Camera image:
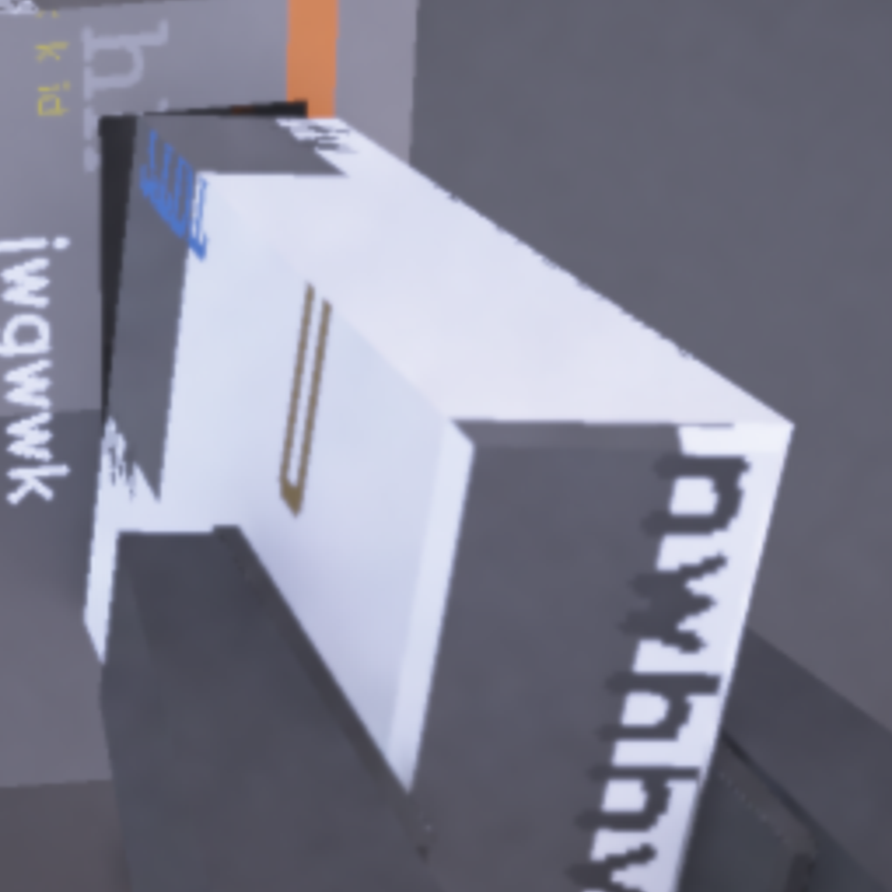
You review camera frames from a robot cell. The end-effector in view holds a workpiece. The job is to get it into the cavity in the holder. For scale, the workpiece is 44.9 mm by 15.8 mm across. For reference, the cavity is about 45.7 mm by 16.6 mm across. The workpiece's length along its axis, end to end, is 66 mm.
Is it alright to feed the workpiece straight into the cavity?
Not yet. Roll the workpiece 6° counterclockwise, as seen from its rear end. Then push it straight in.
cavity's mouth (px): (200, 376)
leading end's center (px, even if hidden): (201, 378)
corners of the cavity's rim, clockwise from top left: (98, 116), (308, 99), (292, 610), (104, 624)
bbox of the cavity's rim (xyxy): [98, 99, 308, 624]
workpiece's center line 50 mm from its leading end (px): (422, 687)
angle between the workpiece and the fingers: 0°
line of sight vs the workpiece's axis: 26°
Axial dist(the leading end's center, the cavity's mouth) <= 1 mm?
yes
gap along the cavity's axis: 0 mm
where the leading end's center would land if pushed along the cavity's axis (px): (201, 378)
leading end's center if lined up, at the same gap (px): (201, 377)
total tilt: 0°
